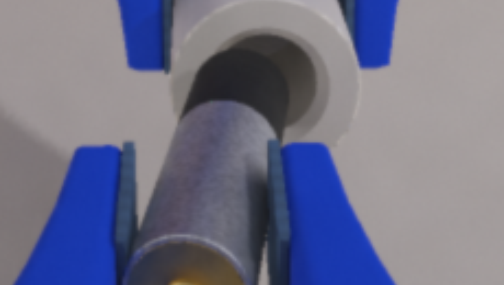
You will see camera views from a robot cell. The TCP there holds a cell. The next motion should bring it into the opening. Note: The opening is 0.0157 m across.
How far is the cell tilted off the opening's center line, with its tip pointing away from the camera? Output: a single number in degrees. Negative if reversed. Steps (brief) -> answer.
Tip at [240, 93]
30 mm back along its center line: [212, 199]
If it were straight, that would be at [250, 201]
The difference has a component of 4.1 px nearer to the camera
At about 7.58 px/mm, that's 4.1 / 7.58 = 0.5 mm
Its back end leans asin(0.5 / 30) = 1° that way, so its tip points further from the camera
Final answer: 1
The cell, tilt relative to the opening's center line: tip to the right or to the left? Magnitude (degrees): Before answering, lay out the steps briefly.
Tip at [240, 93]
30 mm back along its center line: [212, 199]
If it were straight, that would be at [250, 201]
The difference has a component of 37.6 px to the left
At about 8.23 px/mm, that's 37.6 / 8.23 = 4.6 mm
Its back end leans asin(4.6 / 30) = 9° that way, so its tip points to the right
Final answer: 9° right
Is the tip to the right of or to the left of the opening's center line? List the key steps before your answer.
Tip at [240, 93], opening at [265, 88]
Gap along the axis ≈ 1.6 mm
Pushed straight in, it lands at [240, 88]
Its miss has a component of 25.2 px to the left
Scale that way ≈ 6.76 px/mm
Offset = 25.2 / 6.76 = 3.7 mm
Final answer: left
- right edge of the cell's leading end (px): [289, 91]
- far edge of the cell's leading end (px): [245, 138]
